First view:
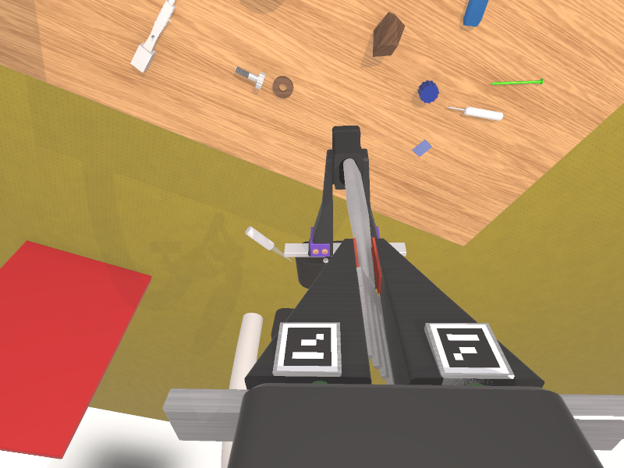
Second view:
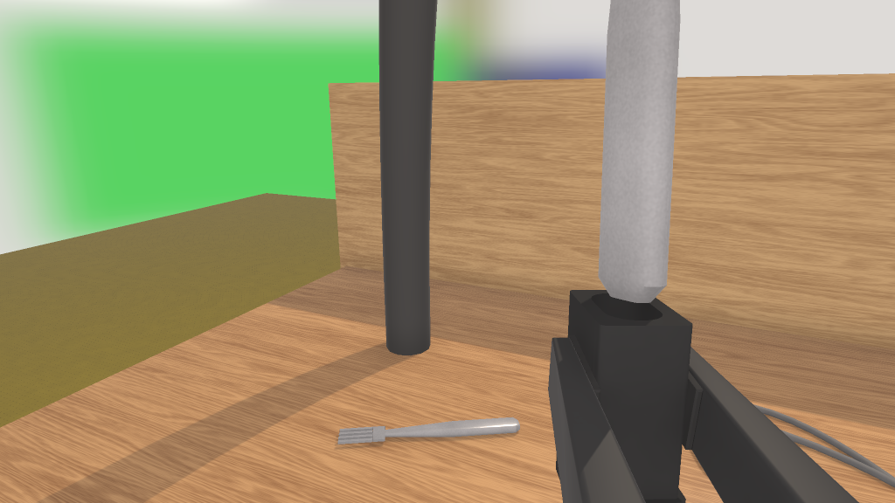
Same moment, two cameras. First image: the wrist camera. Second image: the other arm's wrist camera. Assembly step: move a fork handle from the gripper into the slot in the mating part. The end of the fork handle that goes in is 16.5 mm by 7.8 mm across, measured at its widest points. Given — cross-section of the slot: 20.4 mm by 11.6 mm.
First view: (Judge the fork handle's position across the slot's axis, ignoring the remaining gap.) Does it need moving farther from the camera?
Yes.
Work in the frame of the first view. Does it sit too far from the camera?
No.
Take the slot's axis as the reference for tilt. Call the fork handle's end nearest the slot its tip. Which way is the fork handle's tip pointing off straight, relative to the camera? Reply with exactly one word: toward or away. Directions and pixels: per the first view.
away
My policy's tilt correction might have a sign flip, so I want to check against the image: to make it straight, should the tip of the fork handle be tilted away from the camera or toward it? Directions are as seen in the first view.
The tip should be tilted toward the camera.
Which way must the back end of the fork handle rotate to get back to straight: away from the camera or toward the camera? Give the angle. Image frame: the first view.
Away from the camera, 4°
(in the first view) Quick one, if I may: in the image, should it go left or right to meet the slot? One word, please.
left
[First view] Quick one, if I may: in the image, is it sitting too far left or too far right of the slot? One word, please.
right
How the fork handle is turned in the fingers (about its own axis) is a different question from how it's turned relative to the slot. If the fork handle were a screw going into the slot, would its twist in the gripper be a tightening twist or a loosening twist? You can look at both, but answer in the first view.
It would be a loosening twist of 27 degrees.
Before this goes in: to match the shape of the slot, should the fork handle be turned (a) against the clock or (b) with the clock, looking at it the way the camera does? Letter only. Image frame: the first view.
b
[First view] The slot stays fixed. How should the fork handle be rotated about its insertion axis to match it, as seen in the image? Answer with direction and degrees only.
clockwise 27 degrees
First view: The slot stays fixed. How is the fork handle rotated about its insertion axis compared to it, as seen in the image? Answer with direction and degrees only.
counterclockwise 27 degrees
